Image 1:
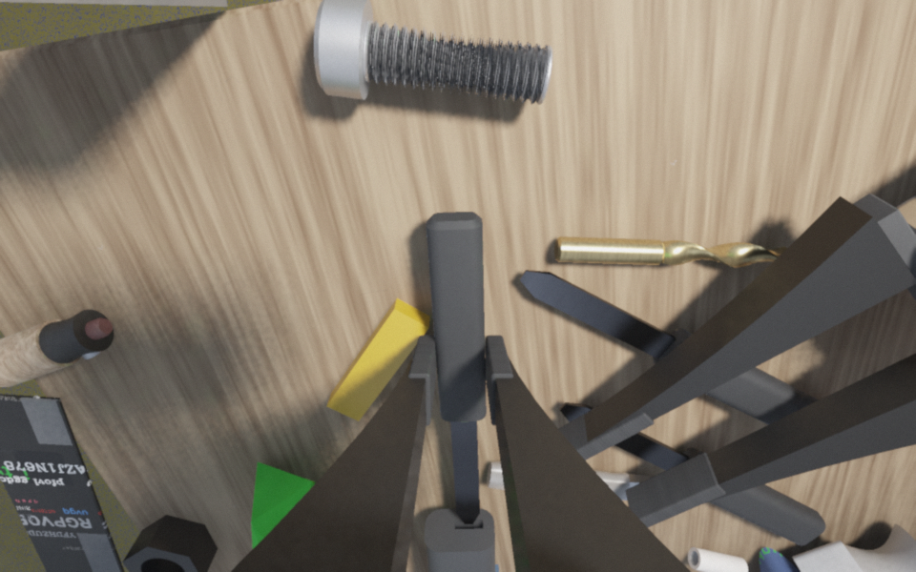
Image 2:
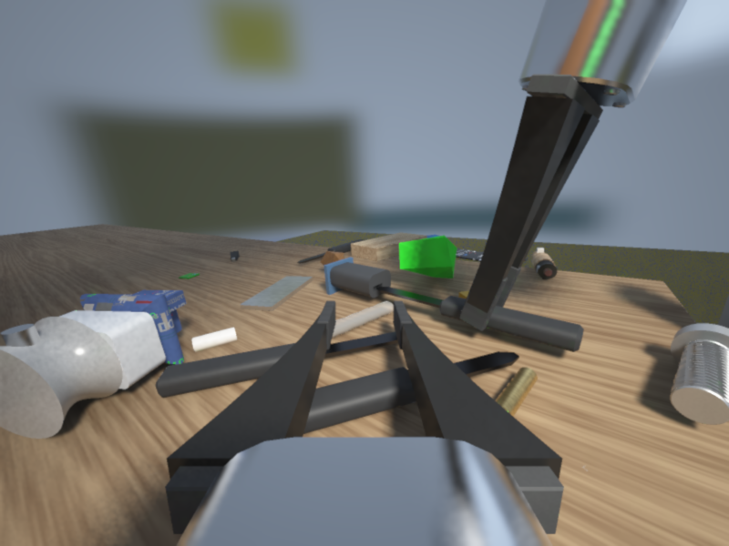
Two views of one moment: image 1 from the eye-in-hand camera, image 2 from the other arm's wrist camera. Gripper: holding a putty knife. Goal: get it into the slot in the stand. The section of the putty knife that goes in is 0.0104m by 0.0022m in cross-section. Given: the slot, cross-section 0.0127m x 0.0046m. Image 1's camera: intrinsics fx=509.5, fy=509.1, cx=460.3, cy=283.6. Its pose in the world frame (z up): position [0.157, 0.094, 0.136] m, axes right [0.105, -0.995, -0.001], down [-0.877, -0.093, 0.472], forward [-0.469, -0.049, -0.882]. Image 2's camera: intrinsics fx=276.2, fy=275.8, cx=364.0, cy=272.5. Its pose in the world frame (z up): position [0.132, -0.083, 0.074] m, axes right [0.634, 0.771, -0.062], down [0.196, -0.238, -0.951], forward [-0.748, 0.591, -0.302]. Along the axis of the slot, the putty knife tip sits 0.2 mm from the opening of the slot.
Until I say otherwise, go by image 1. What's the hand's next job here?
It's lined up and straight, so push it straight in.

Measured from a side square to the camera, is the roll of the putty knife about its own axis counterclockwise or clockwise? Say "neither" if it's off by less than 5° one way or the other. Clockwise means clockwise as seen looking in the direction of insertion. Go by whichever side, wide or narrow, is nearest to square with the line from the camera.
neither

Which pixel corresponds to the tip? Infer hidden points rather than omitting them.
[468, 523]

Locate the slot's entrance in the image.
[468, 524]

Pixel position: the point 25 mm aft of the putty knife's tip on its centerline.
[466, 484]

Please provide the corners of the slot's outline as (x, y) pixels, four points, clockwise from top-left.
[454, 520], [482, 519], [483, 528], [454, 529]

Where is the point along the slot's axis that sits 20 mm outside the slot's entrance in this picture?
[467, 493]

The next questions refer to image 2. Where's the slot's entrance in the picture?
[377, 287]

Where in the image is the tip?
[377, 287]

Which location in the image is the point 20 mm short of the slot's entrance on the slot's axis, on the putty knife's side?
[395, 291]

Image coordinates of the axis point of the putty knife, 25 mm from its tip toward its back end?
[401, 293]

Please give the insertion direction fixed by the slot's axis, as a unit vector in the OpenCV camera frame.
[-0.74, -0.16, 0.66]

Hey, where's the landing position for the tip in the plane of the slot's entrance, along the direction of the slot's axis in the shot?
[377, 287]

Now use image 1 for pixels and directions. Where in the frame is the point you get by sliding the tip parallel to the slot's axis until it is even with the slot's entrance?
[468, 523]

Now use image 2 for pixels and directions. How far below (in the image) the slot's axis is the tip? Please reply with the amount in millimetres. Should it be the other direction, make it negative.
0.5
